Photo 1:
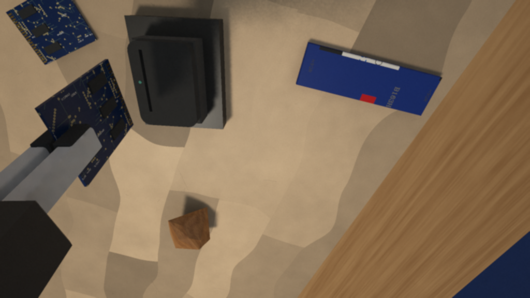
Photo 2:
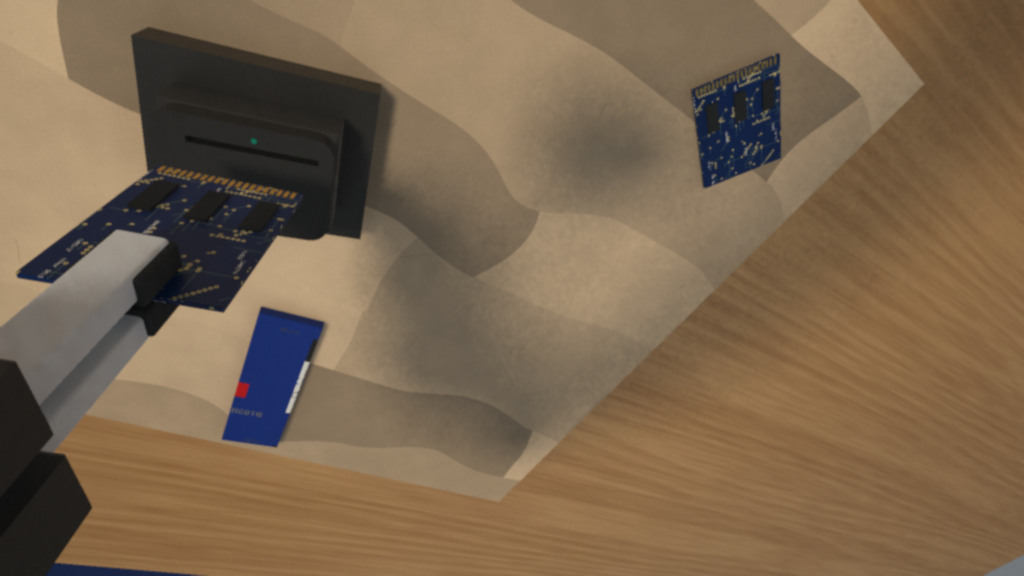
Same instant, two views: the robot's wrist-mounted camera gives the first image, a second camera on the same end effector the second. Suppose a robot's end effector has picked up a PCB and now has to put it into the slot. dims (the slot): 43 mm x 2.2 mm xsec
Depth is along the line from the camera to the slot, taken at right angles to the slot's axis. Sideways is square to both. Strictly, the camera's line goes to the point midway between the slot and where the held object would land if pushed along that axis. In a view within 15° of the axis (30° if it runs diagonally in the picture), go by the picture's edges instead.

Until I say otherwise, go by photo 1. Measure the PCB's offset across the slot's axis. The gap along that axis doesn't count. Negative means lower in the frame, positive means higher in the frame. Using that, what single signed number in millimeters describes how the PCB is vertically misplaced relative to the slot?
+0.8 mm

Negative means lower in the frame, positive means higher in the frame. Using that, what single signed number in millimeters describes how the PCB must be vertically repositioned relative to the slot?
-0.8 mm

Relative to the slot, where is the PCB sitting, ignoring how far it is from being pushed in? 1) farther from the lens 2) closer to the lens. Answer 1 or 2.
1

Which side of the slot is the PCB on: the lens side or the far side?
the far side

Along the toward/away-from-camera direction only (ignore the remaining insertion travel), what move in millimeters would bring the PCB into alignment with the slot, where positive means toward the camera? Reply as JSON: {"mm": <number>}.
{"mm": 1.5}

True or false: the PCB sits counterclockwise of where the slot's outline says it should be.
True.

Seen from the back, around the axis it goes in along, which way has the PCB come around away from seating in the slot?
Counterclockwise

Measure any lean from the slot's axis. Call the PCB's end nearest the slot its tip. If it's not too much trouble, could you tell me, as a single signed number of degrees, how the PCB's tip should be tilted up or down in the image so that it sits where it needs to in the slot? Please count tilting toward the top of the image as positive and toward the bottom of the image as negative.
-10°

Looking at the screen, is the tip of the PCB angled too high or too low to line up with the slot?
Too high
